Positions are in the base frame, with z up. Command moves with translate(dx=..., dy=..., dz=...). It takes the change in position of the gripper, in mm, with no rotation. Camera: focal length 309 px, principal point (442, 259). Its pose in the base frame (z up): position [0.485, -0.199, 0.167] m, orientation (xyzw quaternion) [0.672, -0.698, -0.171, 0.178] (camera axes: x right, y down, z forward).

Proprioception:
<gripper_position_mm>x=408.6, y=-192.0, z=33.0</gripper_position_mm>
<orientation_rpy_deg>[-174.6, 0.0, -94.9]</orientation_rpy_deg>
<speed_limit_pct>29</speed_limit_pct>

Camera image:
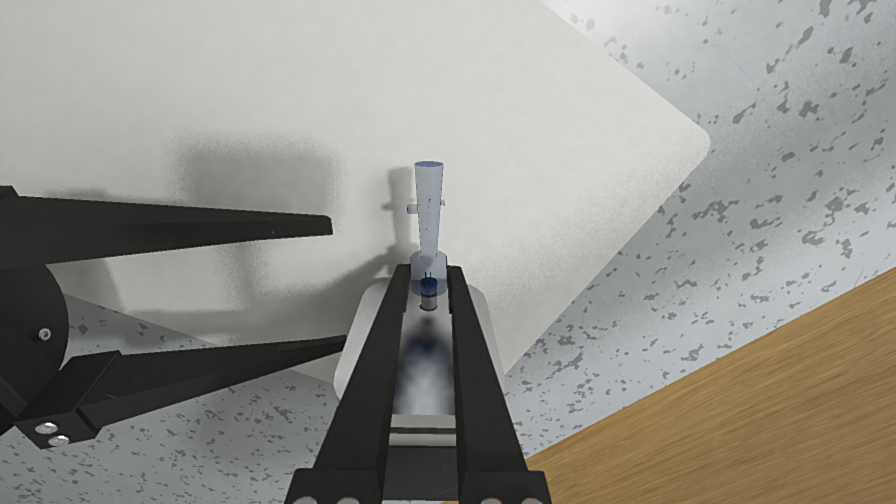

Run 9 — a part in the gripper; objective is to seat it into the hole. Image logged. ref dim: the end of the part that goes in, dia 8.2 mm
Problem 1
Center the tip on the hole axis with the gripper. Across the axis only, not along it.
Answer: translate(dx=0.0, dy=0.3, dz=-5.9)
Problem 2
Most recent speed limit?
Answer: 29%
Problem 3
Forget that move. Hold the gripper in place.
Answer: translate(dx=0.0, dy=0.0, dz=0.0)
